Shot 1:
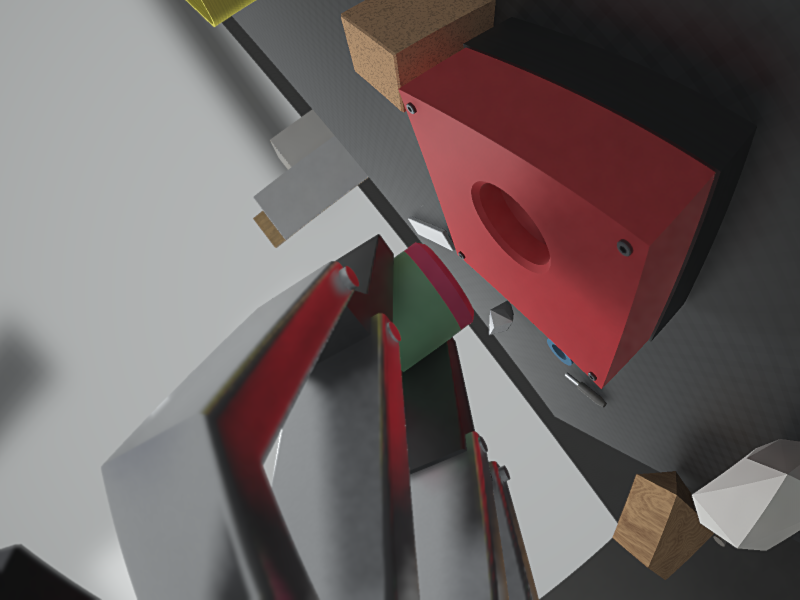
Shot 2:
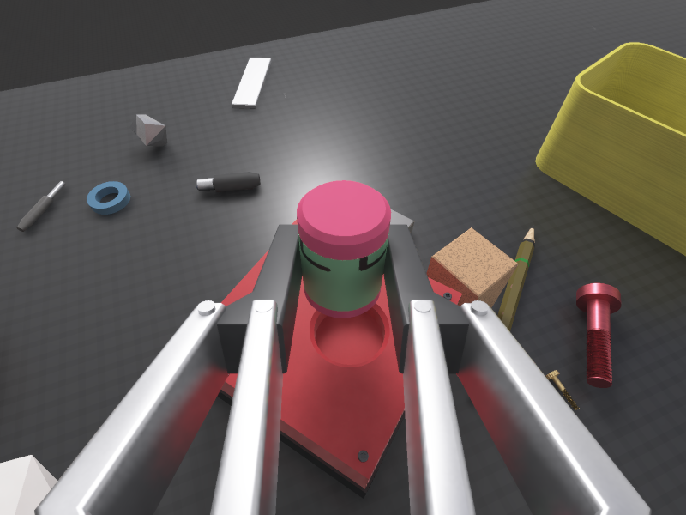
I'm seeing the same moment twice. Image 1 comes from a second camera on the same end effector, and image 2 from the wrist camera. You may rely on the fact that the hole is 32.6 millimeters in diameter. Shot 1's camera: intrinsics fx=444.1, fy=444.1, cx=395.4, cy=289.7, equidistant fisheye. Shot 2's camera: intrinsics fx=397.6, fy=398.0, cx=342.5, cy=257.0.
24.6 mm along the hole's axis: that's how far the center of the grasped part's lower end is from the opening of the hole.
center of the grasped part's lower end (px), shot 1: (448, 279)
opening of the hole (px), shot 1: (509, 228)
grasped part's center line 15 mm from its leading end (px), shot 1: (410, 306)
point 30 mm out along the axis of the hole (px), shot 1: (438, 286)
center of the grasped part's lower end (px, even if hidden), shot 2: (342, 288)
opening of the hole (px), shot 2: (349, 328)
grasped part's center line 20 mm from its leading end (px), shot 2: (342, 256)
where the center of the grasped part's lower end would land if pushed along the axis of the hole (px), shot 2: (342, 316)
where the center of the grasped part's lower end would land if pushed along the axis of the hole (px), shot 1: (503, 233)
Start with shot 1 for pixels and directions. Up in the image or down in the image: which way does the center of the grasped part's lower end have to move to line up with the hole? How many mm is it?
0.1 mm up
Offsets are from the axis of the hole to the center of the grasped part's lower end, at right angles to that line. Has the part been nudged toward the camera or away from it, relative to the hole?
Away from it
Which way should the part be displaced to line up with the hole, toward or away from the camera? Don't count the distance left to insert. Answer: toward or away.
toward
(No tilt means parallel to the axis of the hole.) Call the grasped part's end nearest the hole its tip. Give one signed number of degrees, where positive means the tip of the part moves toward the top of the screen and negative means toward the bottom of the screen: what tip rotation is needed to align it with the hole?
3
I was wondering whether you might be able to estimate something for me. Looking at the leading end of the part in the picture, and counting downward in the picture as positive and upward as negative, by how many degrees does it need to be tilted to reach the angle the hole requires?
-3°
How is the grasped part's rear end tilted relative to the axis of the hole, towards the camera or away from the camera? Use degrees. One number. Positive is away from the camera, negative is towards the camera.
5
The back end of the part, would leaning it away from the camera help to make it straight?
No
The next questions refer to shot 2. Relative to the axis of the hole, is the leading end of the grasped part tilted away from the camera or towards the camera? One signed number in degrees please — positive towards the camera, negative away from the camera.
5
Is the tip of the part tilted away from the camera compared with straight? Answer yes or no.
no
